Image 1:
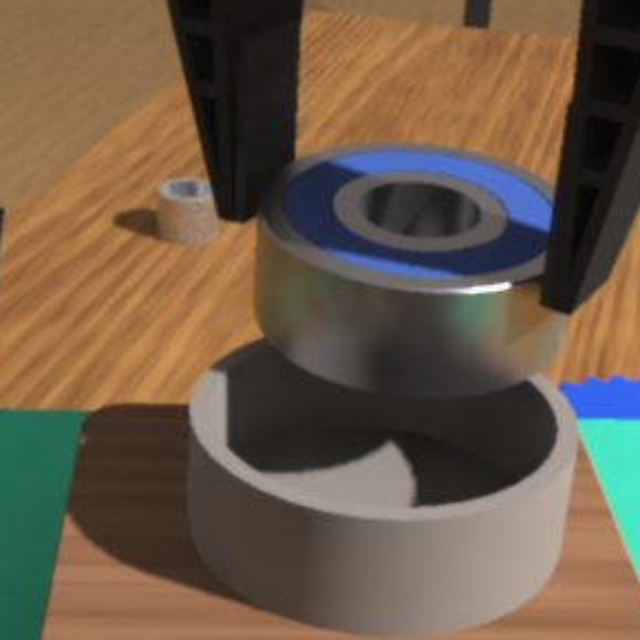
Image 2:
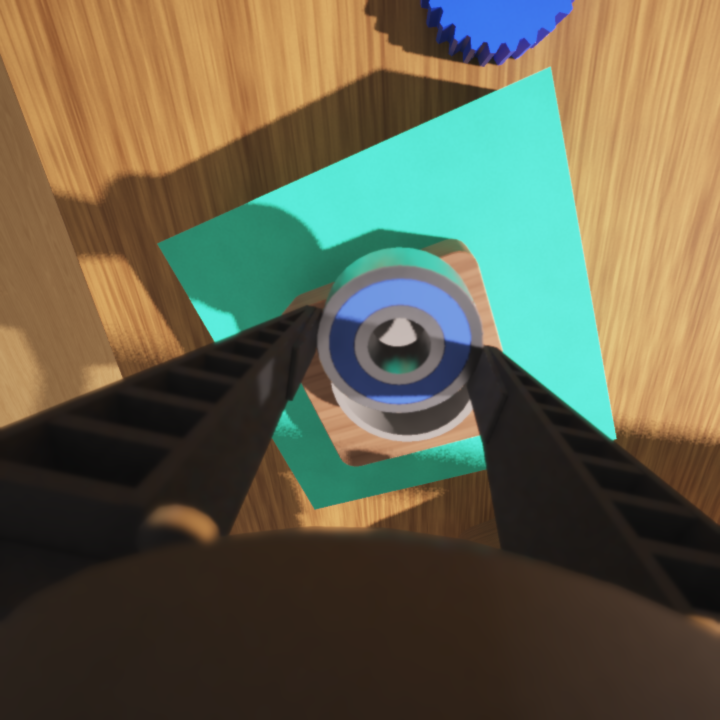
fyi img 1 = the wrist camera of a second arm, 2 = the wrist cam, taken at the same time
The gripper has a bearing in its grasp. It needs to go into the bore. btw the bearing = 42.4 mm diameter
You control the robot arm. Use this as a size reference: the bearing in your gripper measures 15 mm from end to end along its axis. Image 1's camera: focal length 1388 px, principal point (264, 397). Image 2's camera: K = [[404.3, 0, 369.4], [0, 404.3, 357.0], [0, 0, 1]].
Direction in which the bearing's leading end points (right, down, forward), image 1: [-0.04, 0.82, 0.57]
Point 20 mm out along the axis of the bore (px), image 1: (395, 263)
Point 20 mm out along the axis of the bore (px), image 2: (405, 415)
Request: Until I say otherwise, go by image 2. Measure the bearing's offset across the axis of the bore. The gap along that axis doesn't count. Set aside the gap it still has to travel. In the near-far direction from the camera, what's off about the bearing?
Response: It's too near the camera.
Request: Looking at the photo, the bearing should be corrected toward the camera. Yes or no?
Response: No
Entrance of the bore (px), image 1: (382, 409)
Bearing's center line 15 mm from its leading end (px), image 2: (399, 346)
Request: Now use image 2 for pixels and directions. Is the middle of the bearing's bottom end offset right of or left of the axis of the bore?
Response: Left
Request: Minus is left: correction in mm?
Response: 2.8 mm
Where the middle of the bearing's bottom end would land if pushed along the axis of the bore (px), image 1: (405, 334)
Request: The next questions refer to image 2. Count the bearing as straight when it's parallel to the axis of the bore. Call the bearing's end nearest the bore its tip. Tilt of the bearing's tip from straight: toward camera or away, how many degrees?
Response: Toward, 4°
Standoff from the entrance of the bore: 3.7 mm
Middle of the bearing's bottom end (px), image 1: (407, 310)
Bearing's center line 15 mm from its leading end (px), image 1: (419, 211)
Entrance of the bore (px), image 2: (405, 379)
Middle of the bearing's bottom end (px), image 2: (397, 321)
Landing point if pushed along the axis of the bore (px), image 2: (398, 316)
